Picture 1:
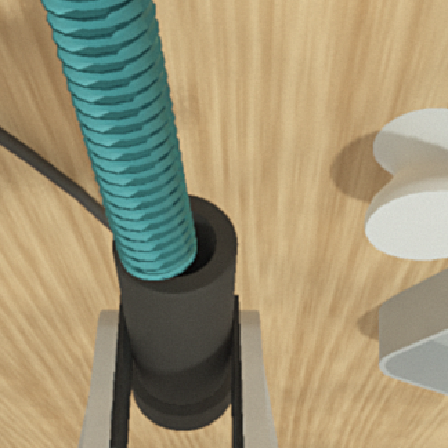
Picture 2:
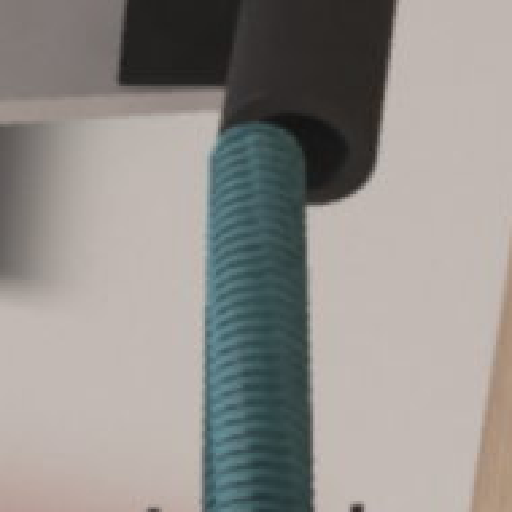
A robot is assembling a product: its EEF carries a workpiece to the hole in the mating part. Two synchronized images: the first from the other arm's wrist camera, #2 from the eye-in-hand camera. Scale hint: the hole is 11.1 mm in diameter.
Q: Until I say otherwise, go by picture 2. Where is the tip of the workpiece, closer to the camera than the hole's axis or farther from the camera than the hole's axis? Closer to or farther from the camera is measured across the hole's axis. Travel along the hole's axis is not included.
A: Closer
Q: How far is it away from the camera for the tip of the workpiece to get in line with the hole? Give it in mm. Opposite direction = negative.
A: 1
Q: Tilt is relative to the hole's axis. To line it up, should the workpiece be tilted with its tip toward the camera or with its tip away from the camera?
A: Tilt it 8° with its tip toward the camera.
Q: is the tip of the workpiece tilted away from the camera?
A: yes
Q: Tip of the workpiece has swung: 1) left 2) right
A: 1
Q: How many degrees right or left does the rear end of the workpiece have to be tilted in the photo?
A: 7° left.
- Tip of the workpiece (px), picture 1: [158, 252]
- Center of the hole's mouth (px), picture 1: [175, 241]
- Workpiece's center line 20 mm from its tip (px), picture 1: [127, 121]
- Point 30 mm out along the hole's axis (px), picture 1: [163, 58]
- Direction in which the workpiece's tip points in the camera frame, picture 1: [0.11, 0.54, 0.83]
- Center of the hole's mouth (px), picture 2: [296, 153]
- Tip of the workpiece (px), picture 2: [256, 160]
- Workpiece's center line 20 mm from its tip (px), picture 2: [257, 306]
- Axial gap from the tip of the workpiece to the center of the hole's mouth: 3 mm
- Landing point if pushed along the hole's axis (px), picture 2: [260, 137]
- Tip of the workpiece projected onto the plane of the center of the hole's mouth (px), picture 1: [160, 265]
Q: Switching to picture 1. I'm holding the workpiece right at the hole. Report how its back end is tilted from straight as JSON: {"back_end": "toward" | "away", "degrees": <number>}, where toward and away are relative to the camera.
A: {"back_end": "away", "degrees": 9}
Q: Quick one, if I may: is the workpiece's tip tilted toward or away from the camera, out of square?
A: Toward
